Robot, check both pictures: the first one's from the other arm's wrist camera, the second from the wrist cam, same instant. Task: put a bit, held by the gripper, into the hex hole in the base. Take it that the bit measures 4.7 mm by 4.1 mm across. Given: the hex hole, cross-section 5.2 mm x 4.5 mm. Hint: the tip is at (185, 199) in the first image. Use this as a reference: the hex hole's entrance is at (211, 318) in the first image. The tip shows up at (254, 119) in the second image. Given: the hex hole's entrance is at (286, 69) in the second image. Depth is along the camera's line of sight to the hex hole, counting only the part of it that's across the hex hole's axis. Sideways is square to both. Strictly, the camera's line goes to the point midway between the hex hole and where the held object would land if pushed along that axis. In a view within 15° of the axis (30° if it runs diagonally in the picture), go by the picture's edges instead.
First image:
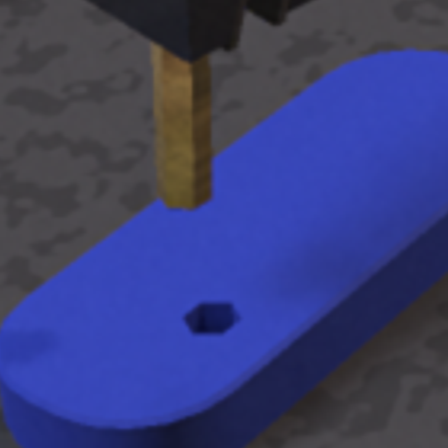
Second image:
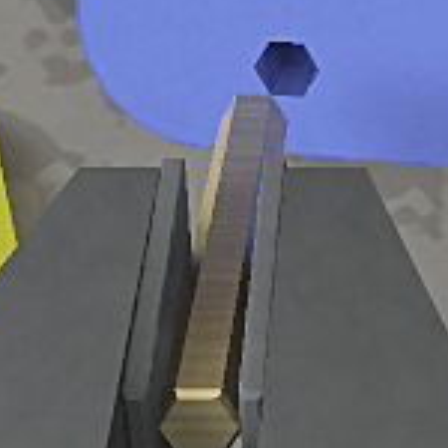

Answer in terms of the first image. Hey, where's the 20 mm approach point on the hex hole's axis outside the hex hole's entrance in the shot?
(187, 124)
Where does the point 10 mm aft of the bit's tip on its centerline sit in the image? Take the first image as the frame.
(182, 92)
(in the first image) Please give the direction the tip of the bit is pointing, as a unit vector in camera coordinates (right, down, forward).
[-0.03, 0.86, 0.50]
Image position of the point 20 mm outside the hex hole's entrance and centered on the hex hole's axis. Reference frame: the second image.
(227, 192)
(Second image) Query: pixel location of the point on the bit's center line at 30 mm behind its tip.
(211, 356)
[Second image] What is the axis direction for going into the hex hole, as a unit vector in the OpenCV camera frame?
[0.11, -0.30, 0.95]
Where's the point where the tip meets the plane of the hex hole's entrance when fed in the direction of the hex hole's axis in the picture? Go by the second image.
(288, 51)
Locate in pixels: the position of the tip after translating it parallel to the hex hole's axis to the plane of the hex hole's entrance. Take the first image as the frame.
(199, 311)
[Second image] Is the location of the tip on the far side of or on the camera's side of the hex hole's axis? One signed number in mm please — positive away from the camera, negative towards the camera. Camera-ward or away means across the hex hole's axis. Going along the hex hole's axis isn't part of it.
-1.4
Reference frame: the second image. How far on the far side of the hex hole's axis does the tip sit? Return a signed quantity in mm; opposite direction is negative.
-1.4
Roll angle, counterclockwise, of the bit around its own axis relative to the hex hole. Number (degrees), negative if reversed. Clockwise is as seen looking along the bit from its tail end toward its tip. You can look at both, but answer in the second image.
0
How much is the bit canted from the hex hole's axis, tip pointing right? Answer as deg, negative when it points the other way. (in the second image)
-7
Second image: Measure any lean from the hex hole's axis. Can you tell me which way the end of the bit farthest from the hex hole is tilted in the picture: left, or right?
Right
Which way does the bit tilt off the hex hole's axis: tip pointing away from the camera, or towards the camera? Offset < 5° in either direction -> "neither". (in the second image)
neither
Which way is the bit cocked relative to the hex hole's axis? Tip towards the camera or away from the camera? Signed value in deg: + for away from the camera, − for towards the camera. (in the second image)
4
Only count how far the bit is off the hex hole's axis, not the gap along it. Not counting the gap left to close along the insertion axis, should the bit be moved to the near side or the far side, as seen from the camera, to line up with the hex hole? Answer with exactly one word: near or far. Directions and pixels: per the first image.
near
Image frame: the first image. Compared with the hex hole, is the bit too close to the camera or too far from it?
Too far
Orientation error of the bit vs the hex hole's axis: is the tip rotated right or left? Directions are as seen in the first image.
Left
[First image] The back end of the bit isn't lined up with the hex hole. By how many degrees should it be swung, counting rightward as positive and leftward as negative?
-5°
